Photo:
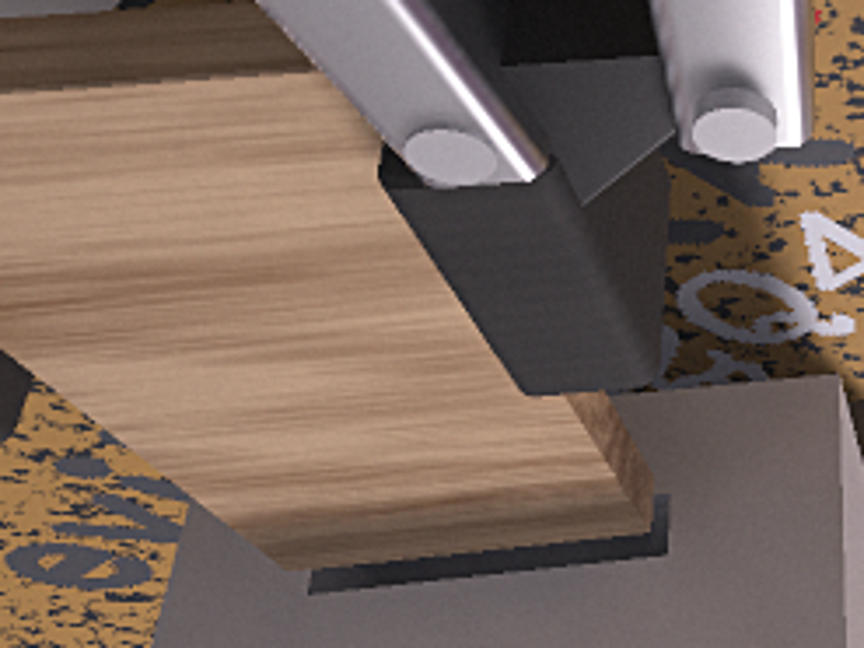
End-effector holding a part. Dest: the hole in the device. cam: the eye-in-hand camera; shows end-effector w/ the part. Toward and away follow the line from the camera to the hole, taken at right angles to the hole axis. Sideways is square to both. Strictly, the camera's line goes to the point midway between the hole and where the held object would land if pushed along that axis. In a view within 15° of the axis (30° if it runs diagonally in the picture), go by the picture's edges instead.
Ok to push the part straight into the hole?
Yes. It's lined up and straight, so slide it straight in.
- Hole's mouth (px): (493, 542)
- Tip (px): (476, 523)
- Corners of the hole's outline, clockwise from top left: (320, 530), (670, 493), (667, 555), (306, 595)
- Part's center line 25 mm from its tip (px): (366, 401)
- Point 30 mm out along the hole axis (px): (366, 398)
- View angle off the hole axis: 32 deg
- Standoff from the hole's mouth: 4.8 mm
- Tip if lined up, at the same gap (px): (476, 523)
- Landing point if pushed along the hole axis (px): (493, 543)
